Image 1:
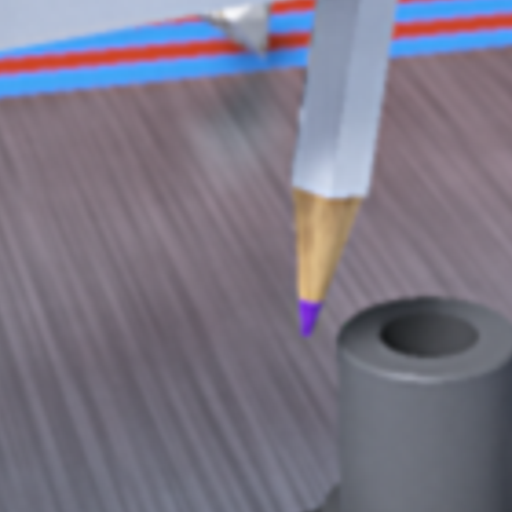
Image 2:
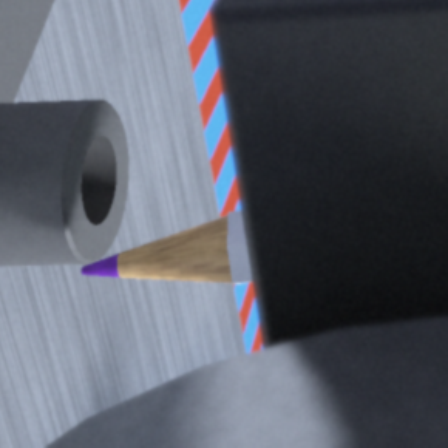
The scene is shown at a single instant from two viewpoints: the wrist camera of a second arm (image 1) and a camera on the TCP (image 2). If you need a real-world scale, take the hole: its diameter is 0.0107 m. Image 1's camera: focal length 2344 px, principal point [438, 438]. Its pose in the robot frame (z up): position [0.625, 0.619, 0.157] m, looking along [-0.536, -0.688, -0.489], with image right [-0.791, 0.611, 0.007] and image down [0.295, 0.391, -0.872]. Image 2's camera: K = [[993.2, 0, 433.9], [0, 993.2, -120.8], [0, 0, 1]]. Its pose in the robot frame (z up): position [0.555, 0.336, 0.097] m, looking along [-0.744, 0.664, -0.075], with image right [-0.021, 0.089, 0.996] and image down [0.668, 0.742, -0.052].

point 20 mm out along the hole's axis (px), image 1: [429, 160]
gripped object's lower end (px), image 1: [306, 334]
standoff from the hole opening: 3 mm
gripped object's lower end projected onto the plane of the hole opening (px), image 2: [57, 271]
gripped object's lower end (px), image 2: [82, 270]
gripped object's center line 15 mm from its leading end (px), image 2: [216, 250]
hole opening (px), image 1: [428, 335]
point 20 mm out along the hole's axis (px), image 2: [257, 175]
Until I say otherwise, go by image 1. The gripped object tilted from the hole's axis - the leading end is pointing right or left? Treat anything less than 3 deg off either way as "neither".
left
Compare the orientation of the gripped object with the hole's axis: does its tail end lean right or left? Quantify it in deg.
right, 8.9 deg
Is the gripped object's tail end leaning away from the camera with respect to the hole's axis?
yes
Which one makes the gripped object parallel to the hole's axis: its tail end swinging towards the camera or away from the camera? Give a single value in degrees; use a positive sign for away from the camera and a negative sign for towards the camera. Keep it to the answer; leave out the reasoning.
-3.2
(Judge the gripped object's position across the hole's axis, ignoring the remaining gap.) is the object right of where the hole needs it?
no
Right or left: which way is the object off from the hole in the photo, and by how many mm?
Left, 13 mm
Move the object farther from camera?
Yes
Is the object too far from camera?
No
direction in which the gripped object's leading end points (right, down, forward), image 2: [-0.99, 0.12, -0.07]
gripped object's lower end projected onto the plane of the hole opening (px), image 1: [306, 358]
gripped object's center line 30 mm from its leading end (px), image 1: [347, 58]
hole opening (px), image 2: [99, 179]
